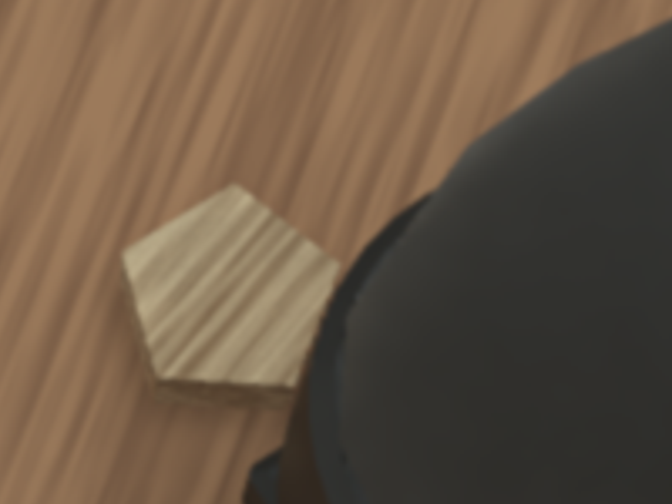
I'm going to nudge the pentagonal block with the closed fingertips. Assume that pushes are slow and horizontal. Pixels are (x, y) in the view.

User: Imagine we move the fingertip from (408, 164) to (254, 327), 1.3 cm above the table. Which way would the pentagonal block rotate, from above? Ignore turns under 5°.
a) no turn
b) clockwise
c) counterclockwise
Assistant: b
